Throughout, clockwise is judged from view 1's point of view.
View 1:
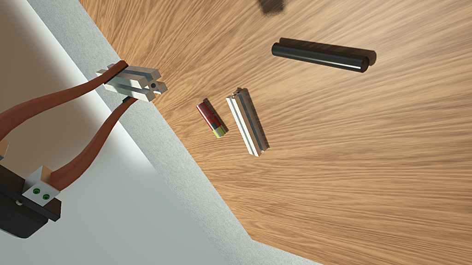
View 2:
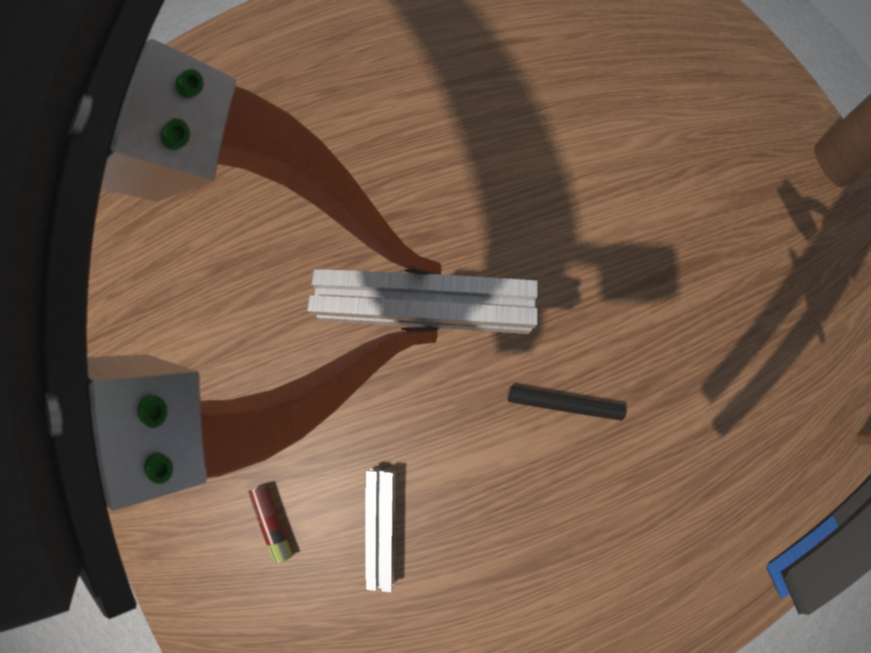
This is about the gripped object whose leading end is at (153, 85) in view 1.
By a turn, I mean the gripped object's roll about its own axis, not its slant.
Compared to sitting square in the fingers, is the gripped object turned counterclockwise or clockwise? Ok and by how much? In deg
clockwise, 14°
